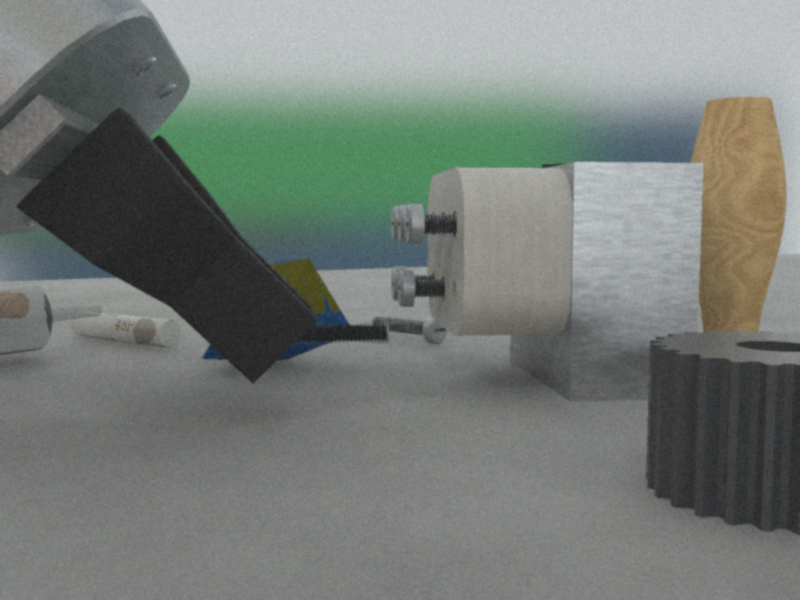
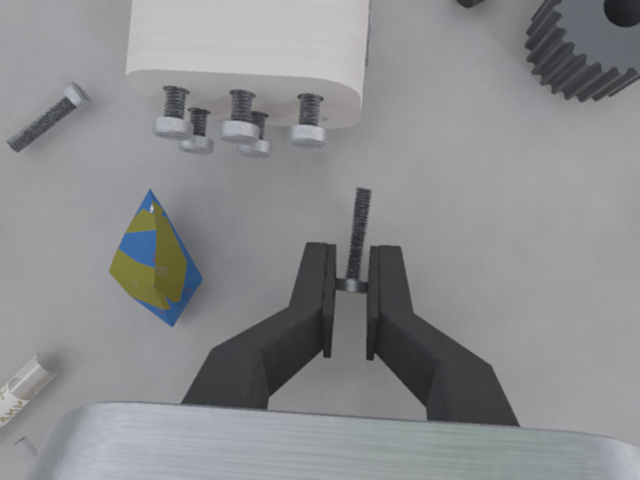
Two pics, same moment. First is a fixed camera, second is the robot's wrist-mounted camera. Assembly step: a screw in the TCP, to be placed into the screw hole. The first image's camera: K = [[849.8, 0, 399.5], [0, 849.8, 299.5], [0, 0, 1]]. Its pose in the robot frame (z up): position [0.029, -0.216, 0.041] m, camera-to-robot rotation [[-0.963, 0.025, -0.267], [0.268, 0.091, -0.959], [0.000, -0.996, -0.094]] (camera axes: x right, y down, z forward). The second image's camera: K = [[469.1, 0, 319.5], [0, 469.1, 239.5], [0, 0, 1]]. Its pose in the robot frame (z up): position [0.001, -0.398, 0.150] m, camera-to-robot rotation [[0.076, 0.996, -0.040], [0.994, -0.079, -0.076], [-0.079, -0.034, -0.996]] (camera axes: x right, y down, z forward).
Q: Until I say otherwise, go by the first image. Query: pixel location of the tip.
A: (388, 332)
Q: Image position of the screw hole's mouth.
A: (454, 293)
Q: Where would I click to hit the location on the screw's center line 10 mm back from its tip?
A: (342, 333)
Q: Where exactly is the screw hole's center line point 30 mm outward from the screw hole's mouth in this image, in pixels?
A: (327, 295)
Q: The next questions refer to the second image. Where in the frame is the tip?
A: (364, 188)
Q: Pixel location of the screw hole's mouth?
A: (316, 118)
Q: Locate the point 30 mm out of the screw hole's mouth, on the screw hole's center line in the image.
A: (307, 227)
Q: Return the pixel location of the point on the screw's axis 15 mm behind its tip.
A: (357, 240)
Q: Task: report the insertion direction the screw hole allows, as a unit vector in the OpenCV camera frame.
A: [0.08, -1.00, 0.03]
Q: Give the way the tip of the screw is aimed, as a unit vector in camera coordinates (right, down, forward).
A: [0.13, -0.99, 0.02]
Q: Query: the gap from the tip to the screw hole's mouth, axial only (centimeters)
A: 1.72 cm
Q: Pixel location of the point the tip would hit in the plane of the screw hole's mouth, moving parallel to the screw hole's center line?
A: (369, 128)
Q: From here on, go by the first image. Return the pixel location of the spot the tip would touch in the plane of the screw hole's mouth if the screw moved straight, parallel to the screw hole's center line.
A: (465, 331)
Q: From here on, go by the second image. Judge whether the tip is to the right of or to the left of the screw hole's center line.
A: Right
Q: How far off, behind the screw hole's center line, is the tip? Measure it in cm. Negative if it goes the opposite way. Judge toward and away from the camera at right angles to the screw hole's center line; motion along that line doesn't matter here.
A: 0.64
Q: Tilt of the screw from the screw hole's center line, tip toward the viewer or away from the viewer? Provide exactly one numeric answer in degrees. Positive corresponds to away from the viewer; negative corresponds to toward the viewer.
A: 0
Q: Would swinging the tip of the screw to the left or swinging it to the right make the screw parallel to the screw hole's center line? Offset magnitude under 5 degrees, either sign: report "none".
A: none
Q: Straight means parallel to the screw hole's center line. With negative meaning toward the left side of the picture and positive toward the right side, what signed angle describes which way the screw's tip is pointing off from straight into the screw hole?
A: +3°
